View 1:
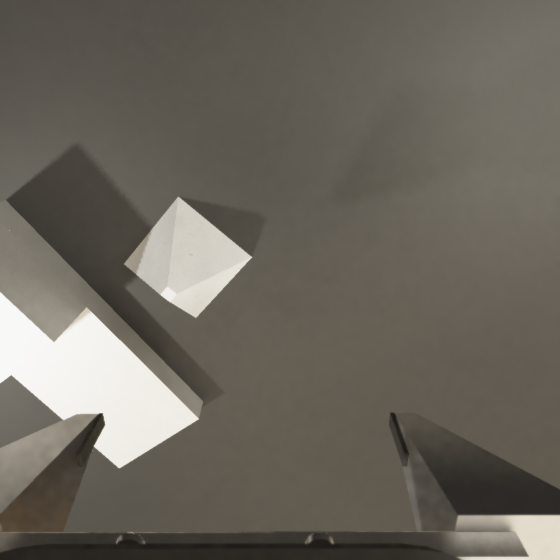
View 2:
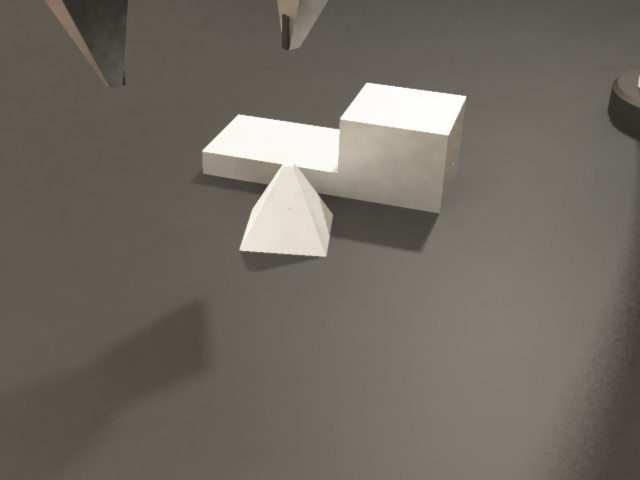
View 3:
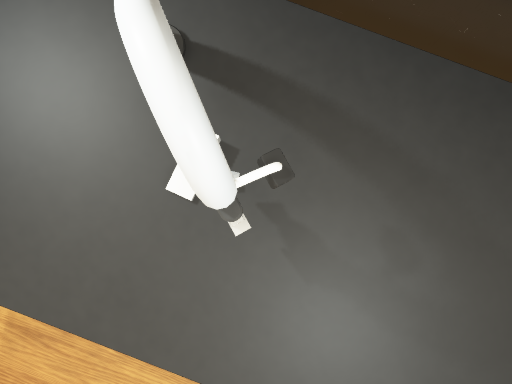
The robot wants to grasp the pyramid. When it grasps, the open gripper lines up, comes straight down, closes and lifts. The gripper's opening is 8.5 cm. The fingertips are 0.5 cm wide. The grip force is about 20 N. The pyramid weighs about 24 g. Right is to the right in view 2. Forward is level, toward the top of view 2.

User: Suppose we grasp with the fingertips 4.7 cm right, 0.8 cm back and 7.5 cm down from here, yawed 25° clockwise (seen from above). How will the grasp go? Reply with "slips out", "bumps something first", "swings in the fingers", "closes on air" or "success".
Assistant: slips out
